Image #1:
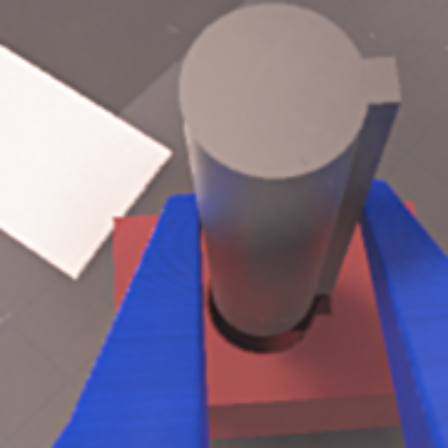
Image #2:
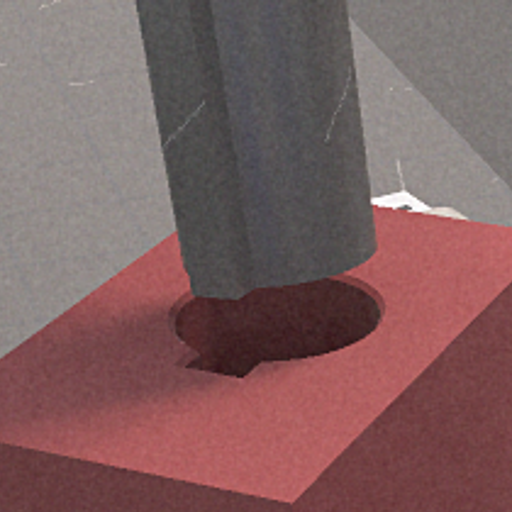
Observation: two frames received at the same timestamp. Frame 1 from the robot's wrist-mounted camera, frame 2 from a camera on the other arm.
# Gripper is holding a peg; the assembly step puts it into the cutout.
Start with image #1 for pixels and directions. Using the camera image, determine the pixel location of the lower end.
(263, 285)
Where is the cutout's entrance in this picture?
(261, 301)
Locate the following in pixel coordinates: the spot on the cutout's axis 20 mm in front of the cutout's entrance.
(270, 265)
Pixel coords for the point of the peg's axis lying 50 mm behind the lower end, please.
(268, 204)
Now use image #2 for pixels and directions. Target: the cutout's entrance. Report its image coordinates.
(277, 312)
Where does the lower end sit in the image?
(280, 254)
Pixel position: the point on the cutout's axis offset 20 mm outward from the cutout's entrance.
(255, 108)
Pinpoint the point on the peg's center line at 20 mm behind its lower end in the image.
(247, 36)
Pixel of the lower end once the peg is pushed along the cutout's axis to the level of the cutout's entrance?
(286, 313)
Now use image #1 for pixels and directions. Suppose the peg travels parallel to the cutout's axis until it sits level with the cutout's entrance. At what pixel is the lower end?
(261, 295)
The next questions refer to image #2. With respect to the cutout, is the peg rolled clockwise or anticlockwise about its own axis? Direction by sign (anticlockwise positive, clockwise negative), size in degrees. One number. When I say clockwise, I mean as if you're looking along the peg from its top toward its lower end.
0
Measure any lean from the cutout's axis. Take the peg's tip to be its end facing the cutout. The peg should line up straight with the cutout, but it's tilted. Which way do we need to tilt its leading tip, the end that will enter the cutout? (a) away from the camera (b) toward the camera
a
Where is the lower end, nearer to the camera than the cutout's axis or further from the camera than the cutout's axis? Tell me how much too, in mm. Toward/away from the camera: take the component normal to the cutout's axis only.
Nearer, 1 mm
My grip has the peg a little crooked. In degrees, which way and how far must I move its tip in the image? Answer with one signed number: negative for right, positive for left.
3°
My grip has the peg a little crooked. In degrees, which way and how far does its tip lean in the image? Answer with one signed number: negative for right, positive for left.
-3°
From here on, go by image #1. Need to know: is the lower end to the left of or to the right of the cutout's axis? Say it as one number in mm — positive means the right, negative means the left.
0
